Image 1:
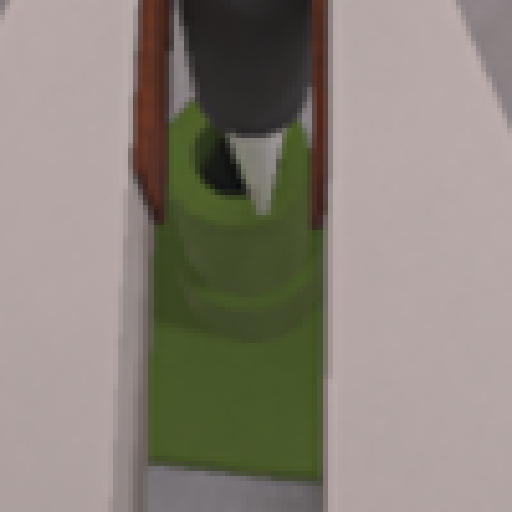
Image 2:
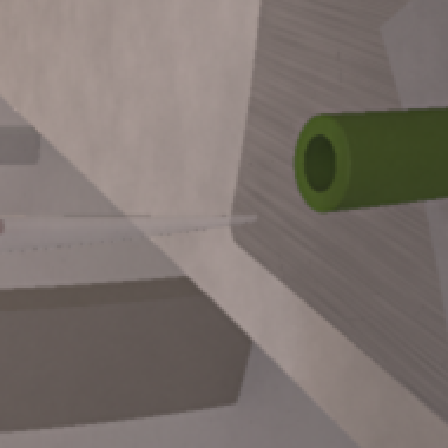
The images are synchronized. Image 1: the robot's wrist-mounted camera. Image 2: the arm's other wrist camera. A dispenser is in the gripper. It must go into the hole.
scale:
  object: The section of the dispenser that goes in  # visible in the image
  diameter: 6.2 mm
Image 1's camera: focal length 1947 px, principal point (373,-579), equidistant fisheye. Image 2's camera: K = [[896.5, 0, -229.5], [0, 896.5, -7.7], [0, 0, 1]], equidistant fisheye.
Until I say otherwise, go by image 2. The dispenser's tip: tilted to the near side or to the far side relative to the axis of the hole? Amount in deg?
0°

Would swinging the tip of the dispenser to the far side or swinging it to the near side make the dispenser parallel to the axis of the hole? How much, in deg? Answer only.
0°

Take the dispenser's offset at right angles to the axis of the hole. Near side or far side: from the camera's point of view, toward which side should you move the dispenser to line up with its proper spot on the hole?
Far side

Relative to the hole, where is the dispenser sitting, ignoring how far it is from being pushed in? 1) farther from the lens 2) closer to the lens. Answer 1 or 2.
2

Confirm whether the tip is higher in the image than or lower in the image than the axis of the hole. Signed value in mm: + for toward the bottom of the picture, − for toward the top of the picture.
8.0

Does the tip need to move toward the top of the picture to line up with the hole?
yes
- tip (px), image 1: (262,208)
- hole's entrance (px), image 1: (236,155)
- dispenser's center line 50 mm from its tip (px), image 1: (251,82)
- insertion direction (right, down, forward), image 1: [-0.04, 0.57, 0.82]
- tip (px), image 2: (254,218)
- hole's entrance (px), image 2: (319,163)
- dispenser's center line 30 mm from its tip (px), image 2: (80,230)
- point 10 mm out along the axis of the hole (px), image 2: (273,167)
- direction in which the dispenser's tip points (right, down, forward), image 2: [1.00, 0.02, 0.03]
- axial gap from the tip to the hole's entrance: 18.4 mm
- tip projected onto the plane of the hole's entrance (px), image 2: (344,209)
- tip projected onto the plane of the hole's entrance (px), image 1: (264,240)

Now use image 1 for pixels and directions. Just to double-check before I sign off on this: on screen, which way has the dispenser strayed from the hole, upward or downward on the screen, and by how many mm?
Downward, 9.8 mm
